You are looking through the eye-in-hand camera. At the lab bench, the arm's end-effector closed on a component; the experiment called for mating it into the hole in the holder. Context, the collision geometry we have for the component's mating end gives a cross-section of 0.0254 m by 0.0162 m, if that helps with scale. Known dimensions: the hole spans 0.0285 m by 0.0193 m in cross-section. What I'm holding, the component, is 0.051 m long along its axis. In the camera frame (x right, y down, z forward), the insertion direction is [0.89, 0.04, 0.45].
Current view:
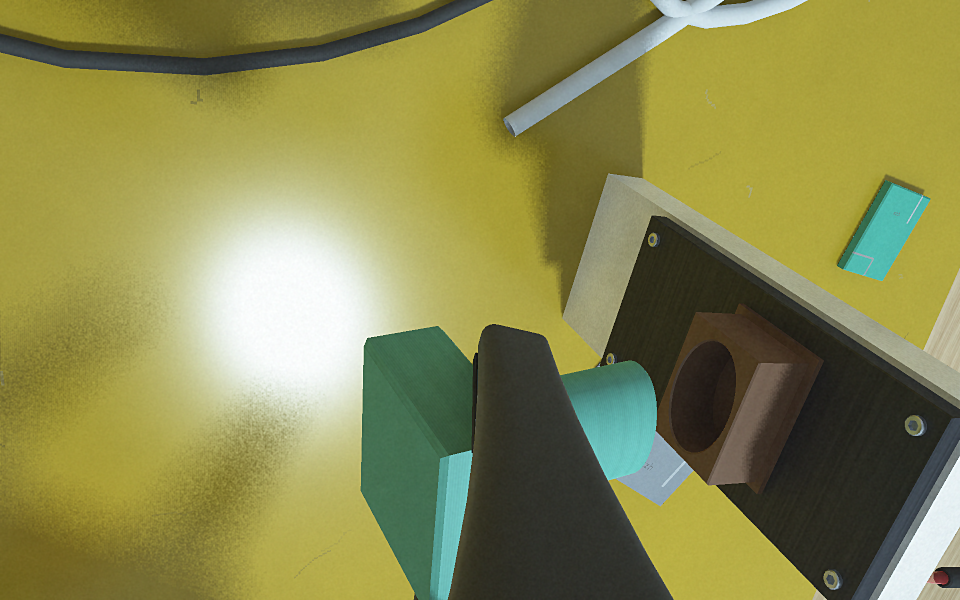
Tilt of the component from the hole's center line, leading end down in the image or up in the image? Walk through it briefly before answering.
Leading end at (633, 416)
50 mm back along its center line: (400, 475)
If it were straight, that would be at (399, 422)
The difference has a component of 53.7 px down in the image
At about 5.87 px/mm, that's 53.7 / 5.87 = 9.1 mm
Its tail end leans asin(9.1 / 50) = 10° that way, so its leading end points up in the image
Answer: Up

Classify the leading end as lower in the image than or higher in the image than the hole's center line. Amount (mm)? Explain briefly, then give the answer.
Leading end at (633, 416), hole at (700, 397)
Gap along the axis ≈ 32.1 mm
Pushed straight in, it lands at (752, 414)
Its miss has a component of 17.6 px down in the image
Scale that way ≈ 4.46 px/mm
Offset = 17.6 / 4.46 = 3.9 mm
Answer: 3.9 mm lower

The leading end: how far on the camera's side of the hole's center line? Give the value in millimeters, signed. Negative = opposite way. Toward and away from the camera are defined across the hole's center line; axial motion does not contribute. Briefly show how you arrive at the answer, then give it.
Leading end at (633, 416), hole at (700, 397)
Gap along the axis ≈ 32.1 mm
Pushed straight in, it lands at (752, 414)
Its miss has a component of 50.6 px closer to the camera
Scale that way ≈ 3.18 px/mm
Offset = 50.6 / 3.18 = 15.9 mm
Answer: 15.9

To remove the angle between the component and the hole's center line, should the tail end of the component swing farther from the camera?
No

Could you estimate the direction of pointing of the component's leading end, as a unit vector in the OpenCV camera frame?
[0.89, -0.14, 0.43]
